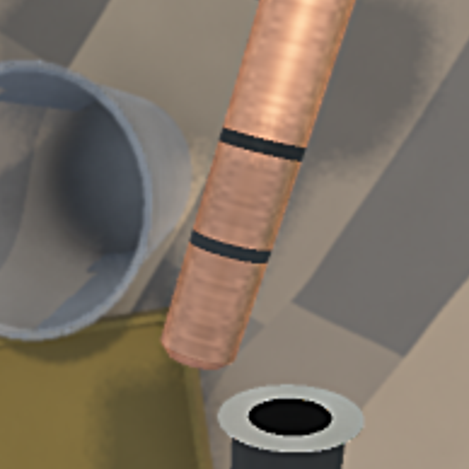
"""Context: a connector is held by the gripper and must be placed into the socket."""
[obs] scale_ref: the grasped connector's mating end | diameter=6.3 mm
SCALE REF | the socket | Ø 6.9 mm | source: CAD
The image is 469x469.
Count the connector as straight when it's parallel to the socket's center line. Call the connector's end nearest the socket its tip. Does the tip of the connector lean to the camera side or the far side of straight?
It leans to the camera side, by 10°.
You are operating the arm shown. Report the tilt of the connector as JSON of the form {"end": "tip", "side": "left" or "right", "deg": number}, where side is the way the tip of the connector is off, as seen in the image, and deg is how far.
{"end": "tip", "side": "left", "deg": 15}
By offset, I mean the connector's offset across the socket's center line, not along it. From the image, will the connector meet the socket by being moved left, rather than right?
No
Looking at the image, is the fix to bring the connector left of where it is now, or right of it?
The fix is to bring it right.
